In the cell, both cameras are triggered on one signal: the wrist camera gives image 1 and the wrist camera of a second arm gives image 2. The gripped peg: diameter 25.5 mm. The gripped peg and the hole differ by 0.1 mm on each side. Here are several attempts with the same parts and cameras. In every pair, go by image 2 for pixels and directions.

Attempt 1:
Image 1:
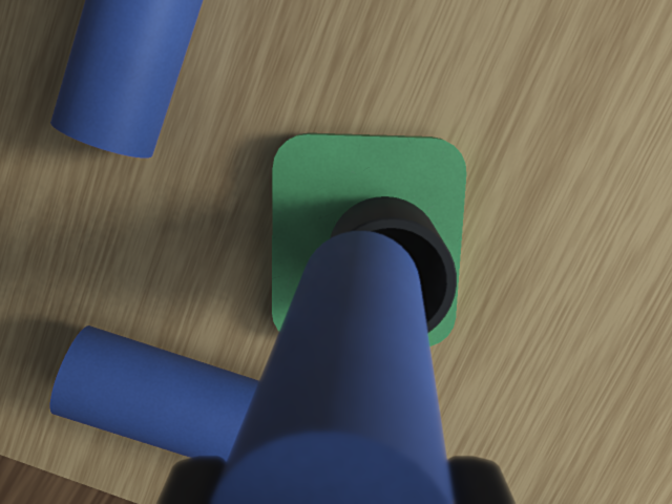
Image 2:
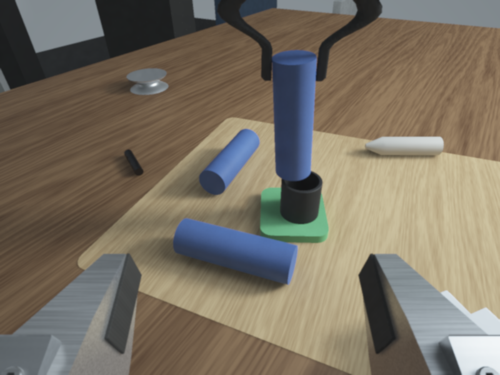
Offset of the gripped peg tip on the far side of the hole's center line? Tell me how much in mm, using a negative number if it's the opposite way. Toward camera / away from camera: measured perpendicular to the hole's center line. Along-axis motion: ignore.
0
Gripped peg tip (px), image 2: (293, 170)
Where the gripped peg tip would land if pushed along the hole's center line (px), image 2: (292, 179)
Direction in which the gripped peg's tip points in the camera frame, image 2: [0.07, 0.77, 0.63]
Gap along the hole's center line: 8 mm

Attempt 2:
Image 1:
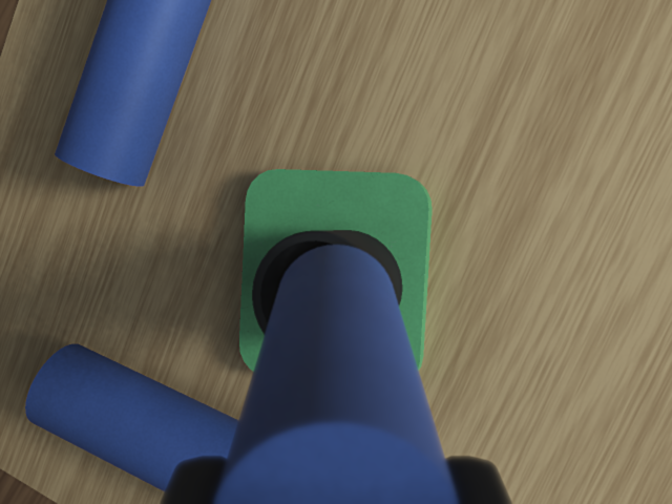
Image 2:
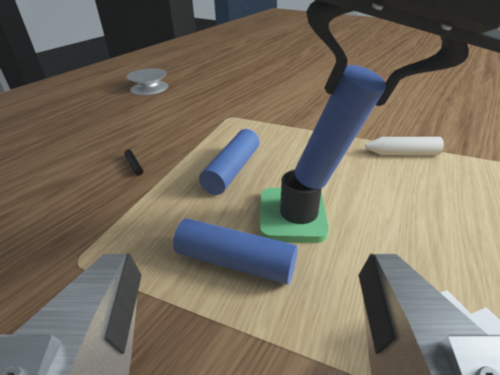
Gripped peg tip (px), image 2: (311, 175)
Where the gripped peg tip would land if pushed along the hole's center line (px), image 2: (310, 180)
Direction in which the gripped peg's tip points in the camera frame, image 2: [-0.24, 0.65, 0.72]
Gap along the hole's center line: 4 mm

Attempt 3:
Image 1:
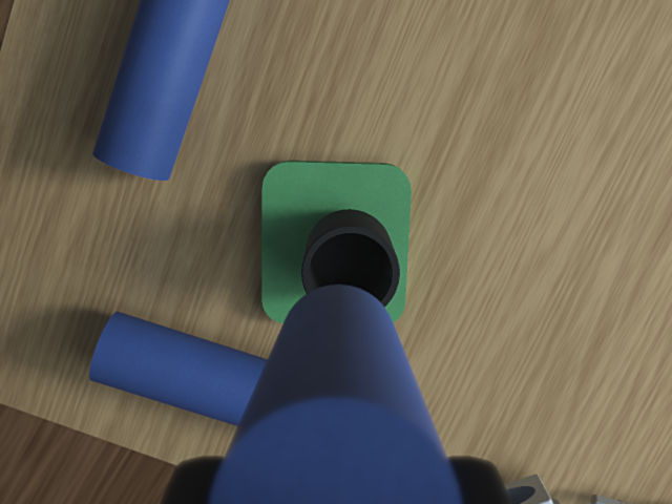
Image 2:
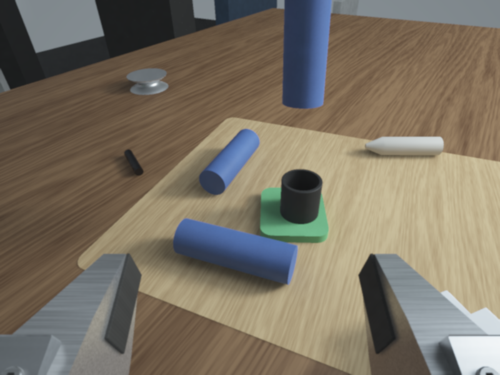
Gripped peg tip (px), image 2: (302, 102)
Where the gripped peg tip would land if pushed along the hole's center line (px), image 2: (296, 179)
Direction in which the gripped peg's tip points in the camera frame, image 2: [0.03, 0.87, 0.49]
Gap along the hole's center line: 60 mm
